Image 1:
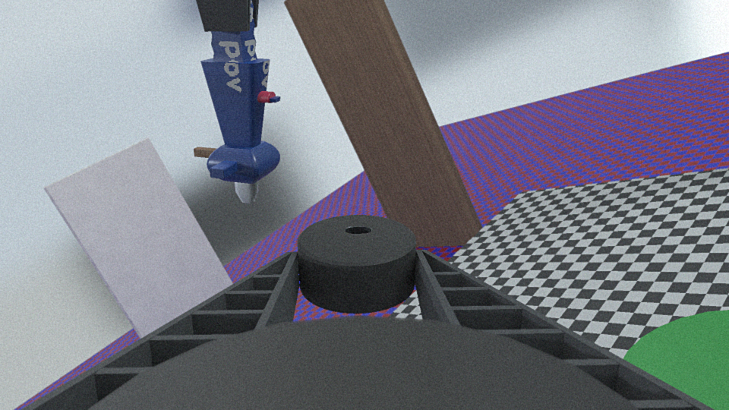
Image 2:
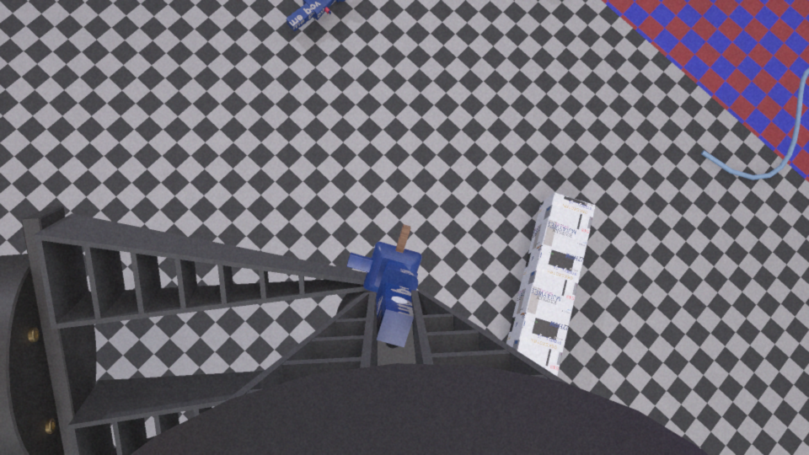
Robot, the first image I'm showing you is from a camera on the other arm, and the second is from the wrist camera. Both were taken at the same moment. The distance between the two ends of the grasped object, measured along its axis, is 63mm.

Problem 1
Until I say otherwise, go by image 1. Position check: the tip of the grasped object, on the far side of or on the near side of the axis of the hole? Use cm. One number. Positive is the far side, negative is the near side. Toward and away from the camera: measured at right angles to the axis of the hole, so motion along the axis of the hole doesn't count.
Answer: 0.4
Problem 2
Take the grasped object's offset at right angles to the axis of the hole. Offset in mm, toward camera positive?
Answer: -4 mm
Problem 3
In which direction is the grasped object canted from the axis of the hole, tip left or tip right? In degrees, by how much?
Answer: 0°
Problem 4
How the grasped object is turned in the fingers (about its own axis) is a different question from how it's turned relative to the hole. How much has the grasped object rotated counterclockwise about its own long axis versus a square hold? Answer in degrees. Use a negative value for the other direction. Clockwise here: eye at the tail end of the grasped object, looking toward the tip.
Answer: -19
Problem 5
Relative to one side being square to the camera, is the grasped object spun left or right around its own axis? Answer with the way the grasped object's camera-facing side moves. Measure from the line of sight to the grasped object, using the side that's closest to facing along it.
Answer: Left
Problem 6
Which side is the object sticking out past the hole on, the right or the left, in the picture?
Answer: left
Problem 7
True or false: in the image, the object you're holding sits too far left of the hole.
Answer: True
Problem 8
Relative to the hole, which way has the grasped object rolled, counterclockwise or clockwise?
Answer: Clockwise
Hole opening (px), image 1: [358, 229]
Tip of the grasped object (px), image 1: [248, 201]
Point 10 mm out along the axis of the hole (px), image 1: [357, 199]
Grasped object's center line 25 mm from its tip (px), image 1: [240, 121]
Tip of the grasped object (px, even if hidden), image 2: [392, 260]
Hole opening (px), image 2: [392, 338]
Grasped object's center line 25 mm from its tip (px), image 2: [393, 282]
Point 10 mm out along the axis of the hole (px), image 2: [393, 349]
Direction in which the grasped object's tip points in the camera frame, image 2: [-0.03, -0.23, 0.97]
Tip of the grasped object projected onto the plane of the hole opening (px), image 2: [391, 253]
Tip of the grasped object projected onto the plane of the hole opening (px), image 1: [250, 230]
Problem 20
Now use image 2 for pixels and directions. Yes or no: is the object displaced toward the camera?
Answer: Yes
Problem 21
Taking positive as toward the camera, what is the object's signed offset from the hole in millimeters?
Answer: +34 mm
